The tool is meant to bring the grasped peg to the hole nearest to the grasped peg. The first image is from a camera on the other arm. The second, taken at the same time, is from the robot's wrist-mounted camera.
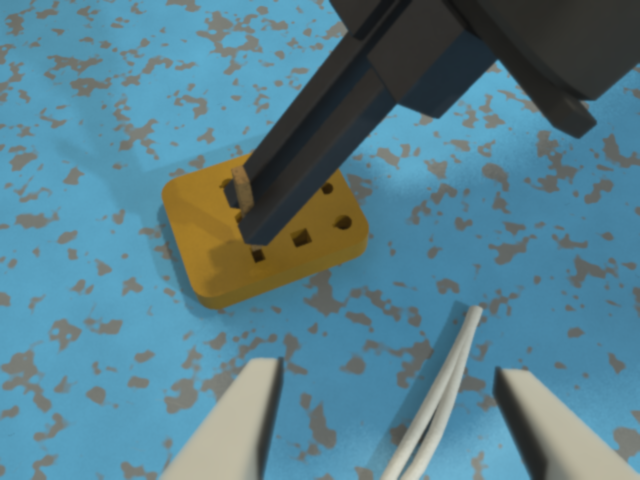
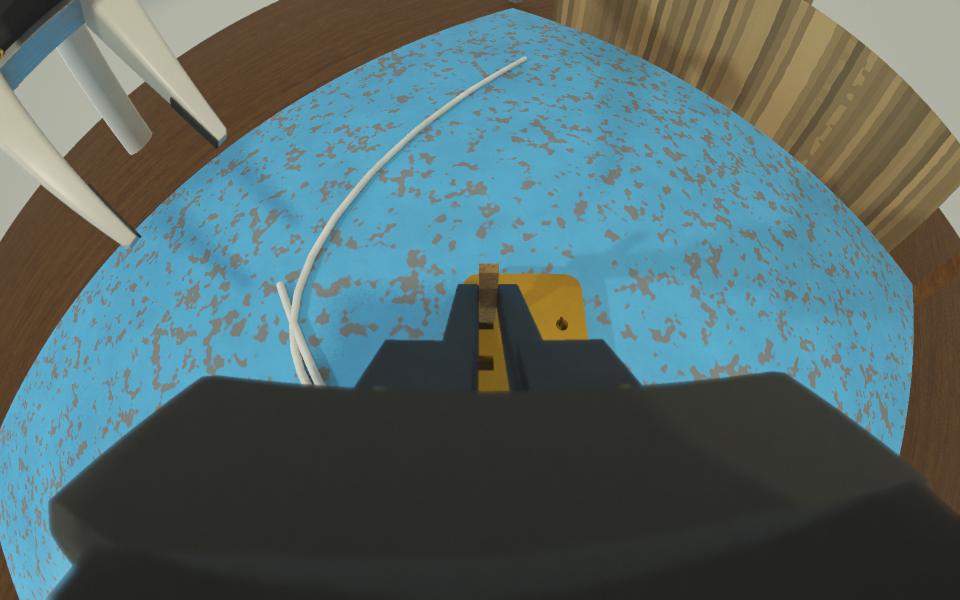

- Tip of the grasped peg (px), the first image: [254, 242]
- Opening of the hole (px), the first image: [257, 253]
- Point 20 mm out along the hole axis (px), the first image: [251, 228]
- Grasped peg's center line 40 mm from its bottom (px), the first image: [242, 185]
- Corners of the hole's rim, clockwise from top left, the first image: [248, 247], [259, 244], [265, 259], [255, 263]
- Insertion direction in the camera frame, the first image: [0.01, 0.50, 0.86]
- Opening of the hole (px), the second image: [485, 325]
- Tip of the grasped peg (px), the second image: [487, 318]
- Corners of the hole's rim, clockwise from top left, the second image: [477, 320], [493, 320], [493, 329], [477, 329]
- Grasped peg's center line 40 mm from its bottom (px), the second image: [488, 276]
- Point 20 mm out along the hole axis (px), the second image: [486, 308]
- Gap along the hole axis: 8 mm
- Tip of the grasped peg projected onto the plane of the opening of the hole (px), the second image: [486, 325]
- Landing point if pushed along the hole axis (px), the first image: [256, 252]
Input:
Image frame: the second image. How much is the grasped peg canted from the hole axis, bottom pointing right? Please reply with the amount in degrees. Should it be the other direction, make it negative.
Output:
0
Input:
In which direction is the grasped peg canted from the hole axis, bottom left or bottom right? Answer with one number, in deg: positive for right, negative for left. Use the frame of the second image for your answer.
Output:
0
